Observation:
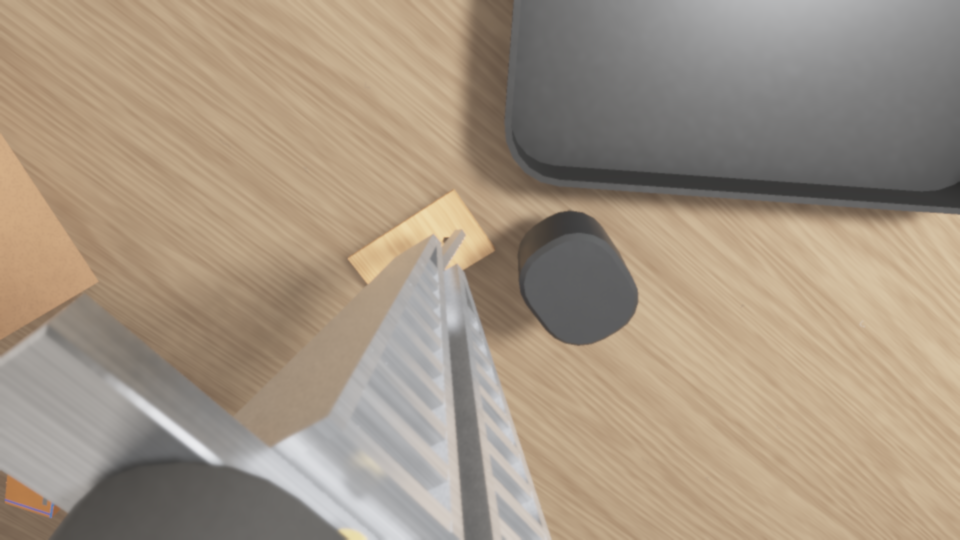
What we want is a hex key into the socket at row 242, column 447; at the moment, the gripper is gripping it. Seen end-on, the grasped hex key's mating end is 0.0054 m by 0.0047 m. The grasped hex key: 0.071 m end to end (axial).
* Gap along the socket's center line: 32.0 mm
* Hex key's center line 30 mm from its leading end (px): [446, 253]
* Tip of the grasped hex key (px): [459, 235]
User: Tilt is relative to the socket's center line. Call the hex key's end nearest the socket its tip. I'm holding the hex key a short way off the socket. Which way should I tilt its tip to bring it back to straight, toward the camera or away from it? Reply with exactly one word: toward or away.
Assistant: toward
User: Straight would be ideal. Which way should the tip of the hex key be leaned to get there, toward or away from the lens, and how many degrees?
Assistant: Toward the lens, 6°
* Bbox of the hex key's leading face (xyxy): [452, 229, 465, 241]
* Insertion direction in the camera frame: [0.05, -0.38, 0.92]
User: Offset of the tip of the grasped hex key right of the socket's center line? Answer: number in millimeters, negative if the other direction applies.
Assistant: 3.9
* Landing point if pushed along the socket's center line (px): [465, 210]
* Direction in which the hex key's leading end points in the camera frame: [0.11, -0.25, 0.96]
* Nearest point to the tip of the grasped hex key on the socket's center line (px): [439, 270]
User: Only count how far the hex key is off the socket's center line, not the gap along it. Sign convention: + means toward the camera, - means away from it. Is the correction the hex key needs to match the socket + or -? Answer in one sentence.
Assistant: The correction is -.
